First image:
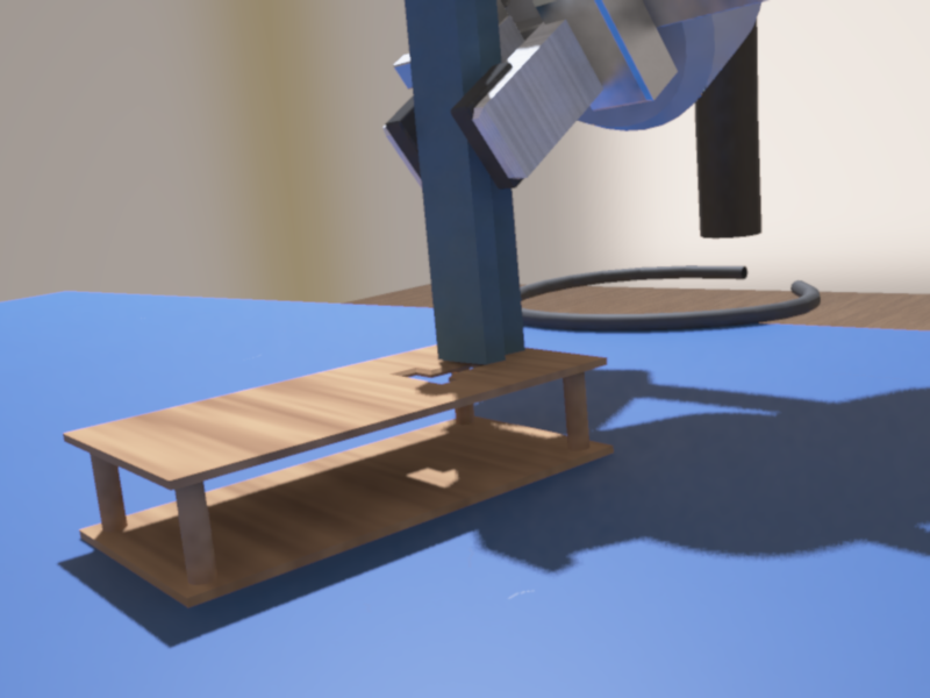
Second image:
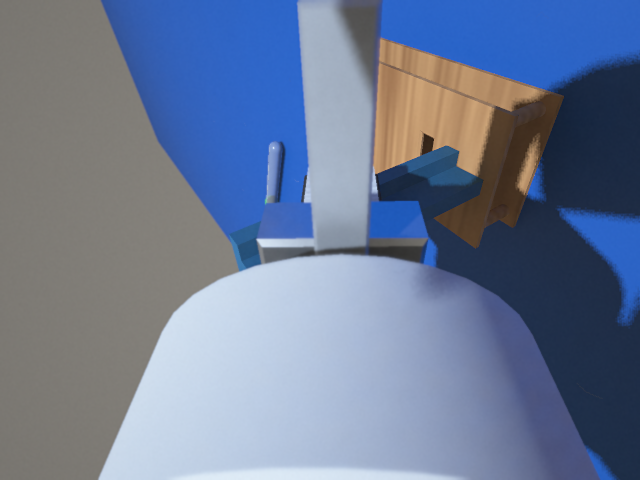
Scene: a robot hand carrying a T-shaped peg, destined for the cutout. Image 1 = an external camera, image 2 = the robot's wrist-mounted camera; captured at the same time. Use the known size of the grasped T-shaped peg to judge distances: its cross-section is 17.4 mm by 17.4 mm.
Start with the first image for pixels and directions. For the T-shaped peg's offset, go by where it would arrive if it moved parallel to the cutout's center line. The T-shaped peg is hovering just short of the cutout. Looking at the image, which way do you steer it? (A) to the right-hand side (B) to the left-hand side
B
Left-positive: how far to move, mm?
9.7 mm
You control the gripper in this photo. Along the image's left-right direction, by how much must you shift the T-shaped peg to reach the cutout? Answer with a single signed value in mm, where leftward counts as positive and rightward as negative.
+9.7 mm
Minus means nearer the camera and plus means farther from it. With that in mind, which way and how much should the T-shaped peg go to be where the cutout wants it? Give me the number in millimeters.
-9.4 mm
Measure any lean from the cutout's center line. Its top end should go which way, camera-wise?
Toward the camera.
